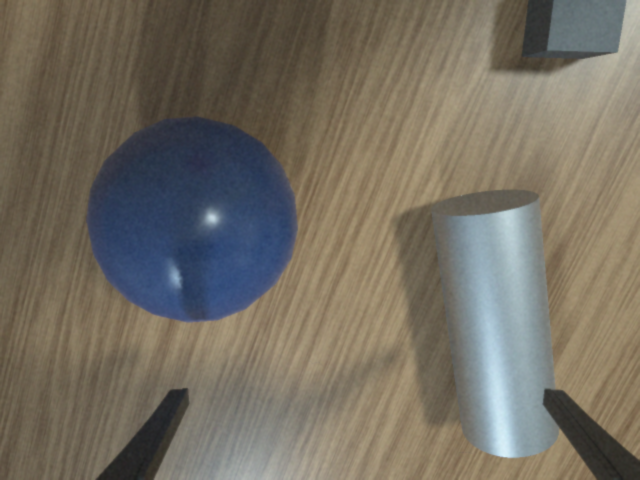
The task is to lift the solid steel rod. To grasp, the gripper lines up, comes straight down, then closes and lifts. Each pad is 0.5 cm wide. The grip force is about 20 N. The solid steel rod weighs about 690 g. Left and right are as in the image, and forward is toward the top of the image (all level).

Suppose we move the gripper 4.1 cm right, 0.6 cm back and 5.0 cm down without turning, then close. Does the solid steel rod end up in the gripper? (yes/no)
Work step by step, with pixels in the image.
Open fingertips: [332, 339] and [596, 339]
Their height above the table: 1.4 cm
Way in: clear.
The fingers overlap it by 2.1 cm from their tips.
Width at the pads: 3.6 cm
Once gripped, the pads press on it about 5° from head-on.
Weight: about 690 g
Center of mass: [496, 320], 0.9 cm horizontally from the middle of where it's gripped
The pads can hold that.
Answer: yes
